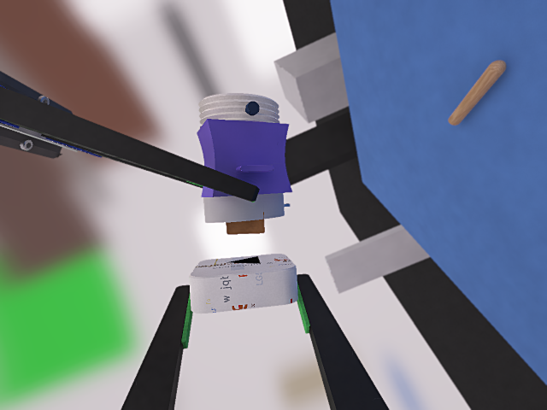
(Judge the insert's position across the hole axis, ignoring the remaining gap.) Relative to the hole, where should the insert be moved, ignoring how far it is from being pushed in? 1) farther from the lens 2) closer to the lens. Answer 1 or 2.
1

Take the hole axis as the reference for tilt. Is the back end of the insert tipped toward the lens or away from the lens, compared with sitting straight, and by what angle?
Toward the lens, 3°

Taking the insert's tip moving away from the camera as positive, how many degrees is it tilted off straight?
3°
